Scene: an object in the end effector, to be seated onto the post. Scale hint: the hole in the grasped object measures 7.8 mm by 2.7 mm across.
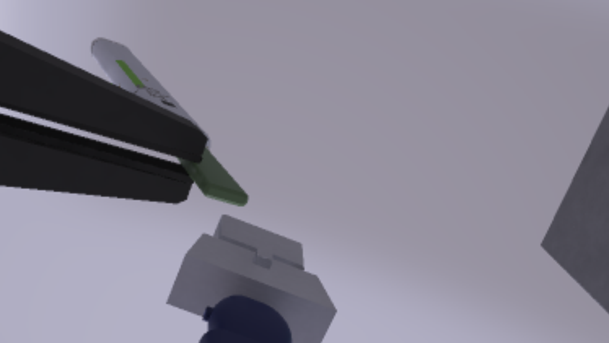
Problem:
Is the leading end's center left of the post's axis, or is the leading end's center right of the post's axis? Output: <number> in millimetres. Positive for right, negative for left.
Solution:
-0.7
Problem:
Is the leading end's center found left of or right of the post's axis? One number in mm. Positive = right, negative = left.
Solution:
-0.7
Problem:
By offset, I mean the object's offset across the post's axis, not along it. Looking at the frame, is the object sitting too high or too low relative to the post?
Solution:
Too low
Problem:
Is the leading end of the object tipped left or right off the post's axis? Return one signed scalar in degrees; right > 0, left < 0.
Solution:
17
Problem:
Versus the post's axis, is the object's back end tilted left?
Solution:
yes
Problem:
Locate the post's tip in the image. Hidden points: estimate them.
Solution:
x=227, y=196
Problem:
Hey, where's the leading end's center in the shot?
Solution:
x=253, y=249
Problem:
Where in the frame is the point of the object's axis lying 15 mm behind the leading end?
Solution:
x=251, y=294
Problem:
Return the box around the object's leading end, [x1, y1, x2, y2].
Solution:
[204, 212, 303, 285]
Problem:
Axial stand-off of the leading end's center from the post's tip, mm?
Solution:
17.3 mm
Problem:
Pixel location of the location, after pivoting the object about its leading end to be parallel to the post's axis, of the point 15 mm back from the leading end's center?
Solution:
x=288, y=294
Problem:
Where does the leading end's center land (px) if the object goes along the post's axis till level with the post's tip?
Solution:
x=222, y=208
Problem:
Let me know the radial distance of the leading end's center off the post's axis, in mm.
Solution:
2.0
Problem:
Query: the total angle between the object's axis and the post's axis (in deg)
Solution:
17
